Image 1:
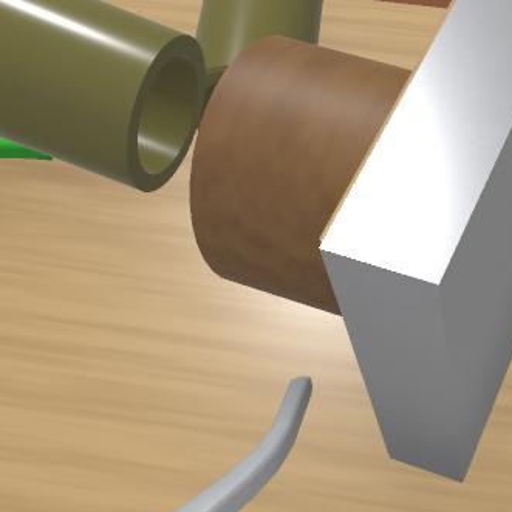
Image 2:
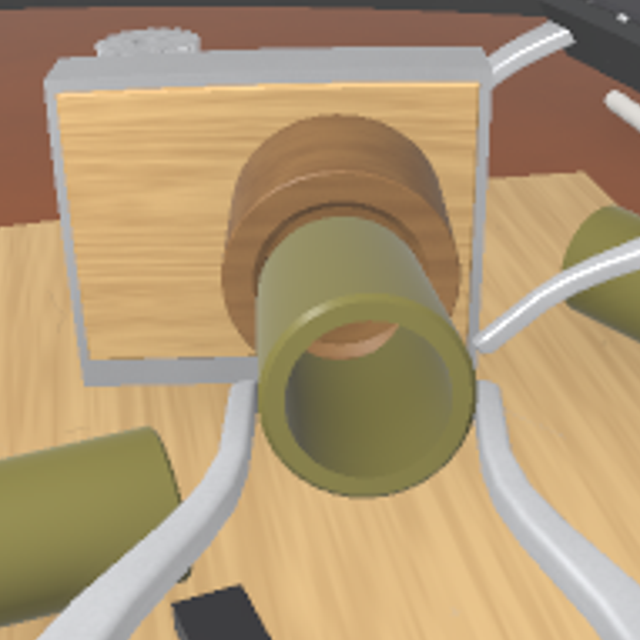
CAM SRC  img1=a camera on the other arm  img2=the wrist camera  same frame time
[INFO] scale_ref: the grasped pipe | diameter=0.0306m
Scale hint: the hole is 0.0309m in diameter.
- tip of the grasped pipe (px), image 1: (169, 115)
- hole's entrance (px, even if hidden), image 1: (261, 163)
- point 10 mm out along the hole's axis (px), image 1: (215, 149)
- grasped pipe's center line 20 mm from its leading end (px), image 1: (67, 76)
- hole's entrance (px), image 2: (341, 282)
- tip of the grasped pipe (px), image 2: (341, 299)
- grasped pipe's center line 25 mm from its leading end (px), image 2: (353, 341)
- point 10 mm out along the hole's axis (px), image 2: (342, 306)
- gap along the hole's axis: 18.1 mm
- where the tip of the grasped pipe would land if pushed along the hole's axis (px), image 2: (339, 254)
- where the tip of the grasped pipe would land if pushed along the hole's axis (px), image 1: (253, 140)

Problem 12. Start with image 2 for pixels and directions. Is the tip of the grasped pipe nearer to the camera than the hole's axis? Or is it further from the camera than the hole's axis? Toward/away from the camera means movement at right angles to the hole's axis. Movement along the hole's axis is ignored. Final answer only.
nearer

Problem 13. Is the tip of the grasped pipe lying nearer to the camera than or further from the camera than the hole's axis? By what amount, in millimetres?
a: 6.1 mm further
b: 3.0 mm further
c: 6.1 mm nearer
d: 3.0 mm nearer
c

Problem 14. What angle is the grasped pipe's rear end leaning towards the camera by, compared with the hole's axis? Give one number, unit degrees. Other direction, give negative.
12

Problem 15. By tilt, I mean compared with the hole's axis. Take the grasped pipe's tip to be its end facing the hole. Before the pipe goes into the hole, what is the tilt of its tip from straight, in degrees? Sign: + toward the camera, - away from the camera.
-12°

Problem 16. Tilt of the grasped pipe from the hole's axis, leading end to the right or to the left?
left

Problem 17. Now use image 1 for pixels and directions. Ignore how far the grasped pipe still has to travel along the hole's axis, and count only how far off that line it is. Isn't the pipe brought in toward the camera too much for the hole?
Yes

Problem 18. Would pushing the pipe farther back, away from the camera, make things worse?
No
